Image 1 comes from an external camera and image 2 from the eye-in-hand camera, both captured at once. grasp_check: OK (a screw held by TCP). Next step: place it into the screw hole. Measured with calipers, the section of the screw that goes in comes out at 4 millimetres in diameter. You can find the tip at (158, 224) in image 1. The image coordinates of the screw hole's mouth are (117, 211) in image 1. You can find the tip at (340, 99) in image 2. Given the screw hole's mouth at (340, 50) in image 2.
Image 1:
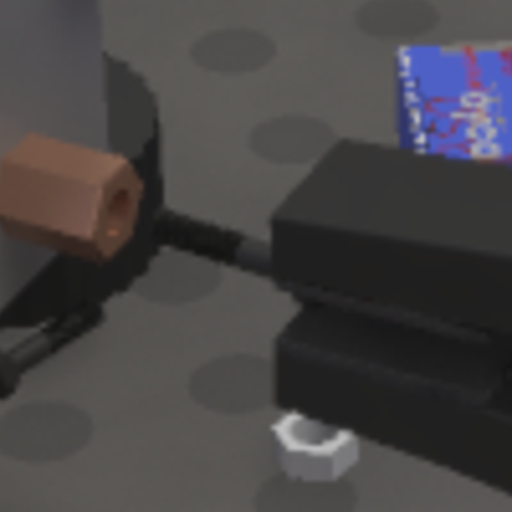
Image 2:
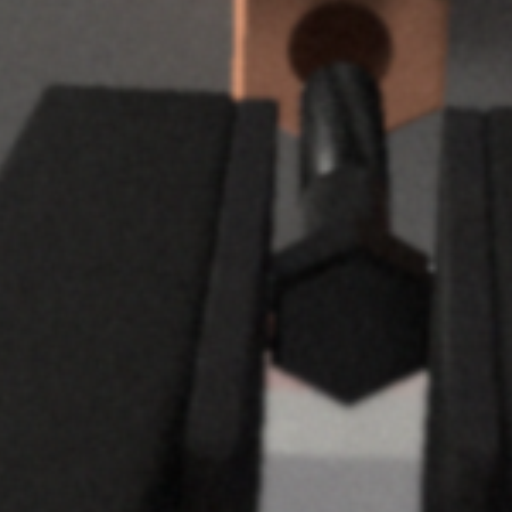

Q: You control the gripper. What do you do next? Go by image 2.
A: Tilt the screw's rear end 3 degrees to the left, pivoting on its tip. Then slide it straight in.
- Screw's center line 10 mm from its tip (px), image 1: (240, 251)
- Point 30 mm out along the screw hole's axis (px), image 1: (365, 279)
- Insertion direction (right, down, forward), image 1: [-0.93, -0.22, 0.29]
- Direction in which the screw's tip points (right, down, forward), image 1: [-0.93, -0.27, 0.26]
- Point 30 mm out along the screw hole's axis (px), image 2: (316, 391)
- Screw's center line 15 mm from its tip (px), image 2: (348, 262)
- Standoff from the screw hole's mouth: 5.1 mm
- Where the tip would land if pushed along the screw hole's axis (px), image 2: (344, 52)
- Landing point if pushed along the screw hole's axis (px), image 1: (117, 213)
